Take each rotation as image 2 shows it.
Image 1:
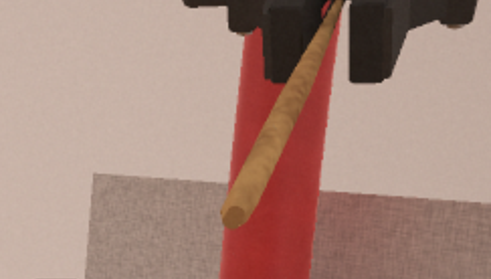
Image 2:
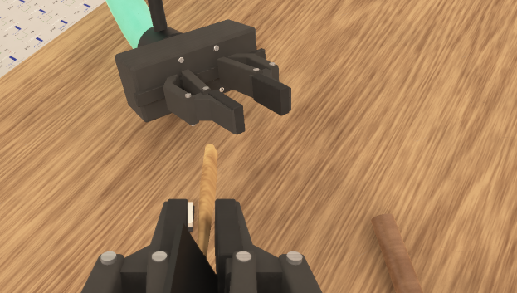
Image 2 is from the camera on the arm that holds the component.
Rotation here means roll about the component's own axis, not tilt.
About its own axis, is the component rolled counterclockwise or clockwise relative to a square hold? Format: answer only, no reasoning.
counterclockwise
